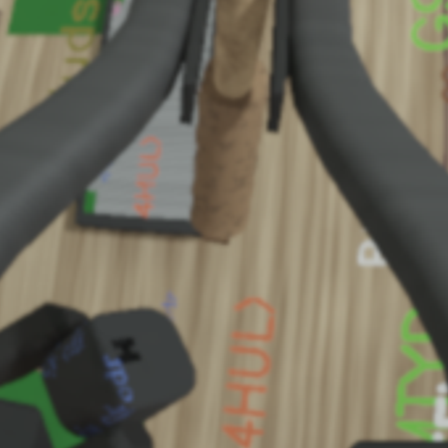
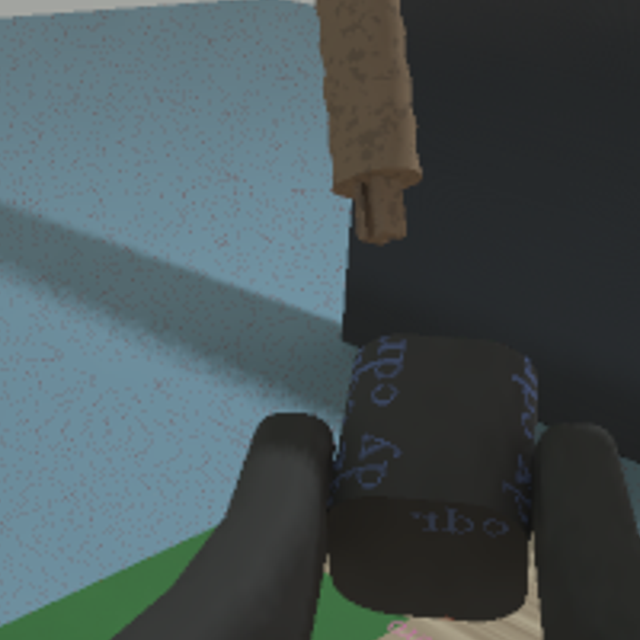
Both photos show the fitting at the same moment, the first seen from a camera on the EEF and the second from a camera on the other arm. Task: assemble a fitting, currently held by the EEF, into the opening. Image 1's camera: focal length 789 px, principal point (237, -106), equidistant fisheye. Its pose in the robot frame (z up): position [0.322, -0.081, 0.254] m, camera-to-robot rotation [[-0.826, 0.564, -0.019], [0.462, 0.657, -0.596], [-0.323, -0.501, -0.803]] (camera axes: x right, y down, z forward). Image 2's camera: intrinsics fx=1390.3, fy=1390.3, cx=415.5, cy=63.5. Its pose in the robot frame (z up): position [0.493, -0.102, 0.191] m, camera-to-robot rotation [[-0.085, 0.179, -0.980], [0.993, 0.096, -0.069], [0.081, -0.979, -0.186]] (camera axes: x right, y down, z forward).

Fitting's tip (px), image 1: (218, 233)
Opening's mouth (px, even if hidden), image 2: (432, 376)
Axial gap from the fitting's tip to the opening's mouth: 23 mm
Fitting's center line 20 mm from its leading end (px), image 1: (227, 146)
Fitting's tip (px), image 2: (382, 238)
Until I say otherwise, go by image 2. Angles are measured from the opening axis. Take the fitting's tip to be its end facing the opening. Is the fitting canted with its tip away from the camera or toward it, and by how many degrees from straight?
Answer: Tip away from the camera, 26°
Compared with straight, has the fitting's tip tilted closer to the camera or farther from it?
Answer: Farther from the camera.
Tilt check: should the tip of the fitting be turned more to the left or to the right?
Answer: left
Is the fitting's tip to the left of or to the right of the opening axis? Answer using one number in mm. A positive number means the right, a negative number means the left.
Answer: -7
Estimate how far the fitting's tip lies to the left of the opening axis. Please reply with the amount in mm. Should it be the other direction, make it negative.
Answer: 7
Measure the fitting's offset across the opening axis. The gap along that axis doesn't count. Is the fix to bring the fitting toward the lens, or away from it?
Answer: Toward the lens, 8 mm.
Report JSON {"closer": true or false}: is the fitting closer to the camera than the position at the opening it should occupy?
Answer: {"closer": false}
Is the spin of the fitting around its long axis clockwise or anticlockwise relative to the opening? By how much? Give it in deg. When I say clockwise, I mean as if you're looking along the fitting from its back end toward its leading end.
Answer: Can't tell exactly from this view: probably between 44 deg clockwise and 15 deg clockwise. A closer look or another angle would help.
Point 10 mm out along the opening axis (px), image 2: (443, 293)
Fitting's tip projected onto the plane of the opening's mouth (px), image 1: (140, 301)
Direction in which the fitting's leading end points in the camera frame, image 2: [0.11, 0.91, -0.39]
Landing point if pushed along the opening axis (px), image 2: (351, 413)
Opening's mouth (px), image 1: (126, 350)
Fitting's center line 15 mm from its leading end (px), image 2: (369, 109)
